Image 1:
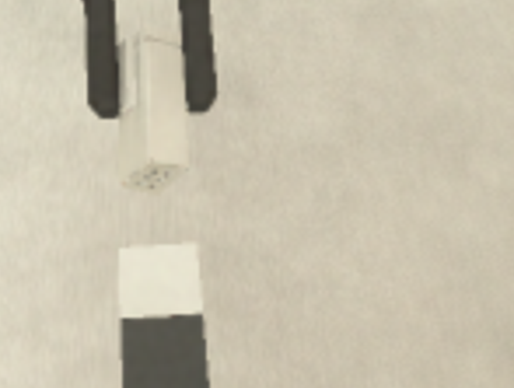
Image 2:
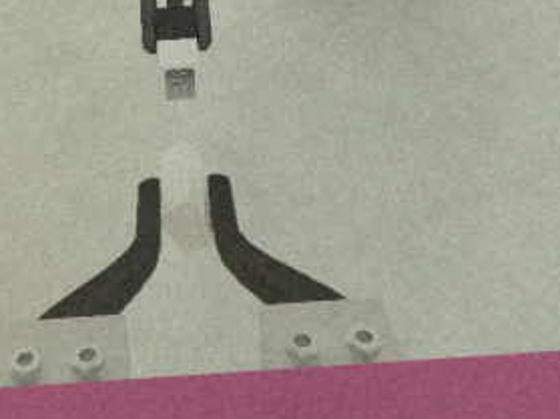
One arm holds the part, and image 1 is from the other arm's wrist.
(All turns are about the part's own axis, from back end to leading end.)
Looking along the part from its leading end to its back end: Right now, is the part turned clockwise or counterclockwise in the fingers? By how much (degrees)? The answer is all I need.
Clockwise, 31 degrees
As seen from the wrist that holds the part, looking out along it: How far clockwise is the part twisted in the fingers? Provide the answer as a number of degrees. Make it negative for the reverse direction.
-31
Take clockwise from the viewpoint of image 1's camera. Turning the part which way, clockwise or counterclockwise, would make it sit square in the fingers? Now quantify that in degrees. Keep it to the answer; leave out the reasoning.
Counterclockwise, 31 degrees
